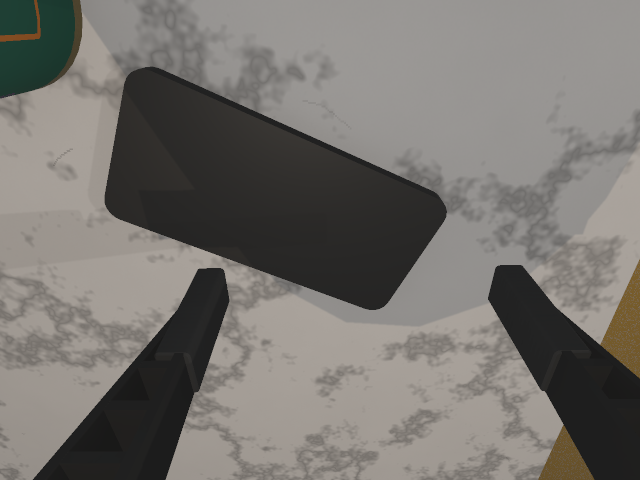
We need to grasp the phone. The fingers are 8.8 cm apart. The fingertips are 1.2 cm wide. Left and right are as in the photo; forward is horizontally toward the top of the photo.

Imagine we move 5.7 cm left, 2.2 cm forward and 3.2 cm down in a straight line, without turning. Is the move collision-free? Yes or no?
Yes
